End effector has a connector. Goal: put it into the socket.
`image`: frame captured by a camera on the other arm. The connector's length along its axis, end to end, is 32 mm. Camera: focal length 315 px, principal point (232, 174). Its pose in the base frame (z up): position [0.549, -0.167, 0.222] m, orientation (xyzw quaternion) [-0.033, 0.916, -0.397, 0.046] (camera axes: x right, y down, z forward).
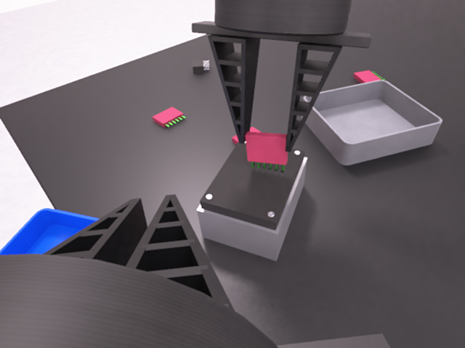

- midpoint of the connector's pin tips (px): (267, 168)
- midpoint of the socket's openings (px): (267, 167)
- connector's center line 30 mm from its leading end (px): (266, 136)
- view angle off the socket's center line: 48°
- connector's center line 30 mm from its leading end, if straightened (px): (268, 139)
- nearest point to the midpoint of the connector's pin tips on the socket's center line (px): (267, 165)
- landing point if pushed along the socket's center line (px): (267, 171)
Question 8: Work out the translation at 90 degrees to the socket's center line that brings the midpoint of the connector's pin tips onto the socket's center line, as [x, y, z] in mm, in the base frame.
[0.2, -4.6, 0.0]
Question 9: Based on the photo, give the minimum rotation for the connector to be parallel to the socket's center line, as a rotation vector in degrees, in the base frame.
[-7, -4, 0]
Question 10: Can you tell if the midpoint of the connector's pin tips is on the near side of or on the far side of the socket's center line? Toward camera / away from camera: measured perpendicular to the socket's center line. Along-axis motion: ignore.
near side
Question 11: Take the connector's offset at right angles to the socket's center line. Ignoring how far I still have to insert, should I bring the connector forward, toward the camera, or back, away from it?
I should bring it back.
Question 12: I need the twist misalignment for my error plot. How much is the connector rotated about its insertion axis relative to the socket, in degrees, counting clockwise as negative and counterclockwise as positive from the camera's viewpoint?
4°
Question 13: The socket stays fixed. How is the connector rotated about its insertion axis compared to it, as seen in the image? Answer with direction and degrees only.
counterclockwise 4 degrees
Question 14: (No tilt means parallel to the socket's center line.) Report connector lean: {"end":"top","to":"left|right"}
{"end":"top","to":"left"}
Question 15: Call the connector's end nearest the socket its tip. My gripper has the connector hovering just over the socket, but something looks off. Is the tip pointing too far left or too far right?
Too far right.
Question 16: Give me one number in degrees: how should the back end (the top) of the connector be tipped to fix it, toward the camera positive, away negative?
+7°
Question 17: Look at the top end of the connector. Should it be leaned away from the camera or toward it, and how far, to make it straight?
Toward the camera, 7 degrees
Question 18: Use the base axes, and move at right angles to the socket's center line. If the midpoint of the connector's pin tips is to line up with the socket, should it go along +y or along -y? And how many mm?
-y, 4.6 mm
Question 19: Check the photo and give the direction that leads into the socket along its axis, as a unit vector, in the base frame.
[0.00, 0.00, -1.00]
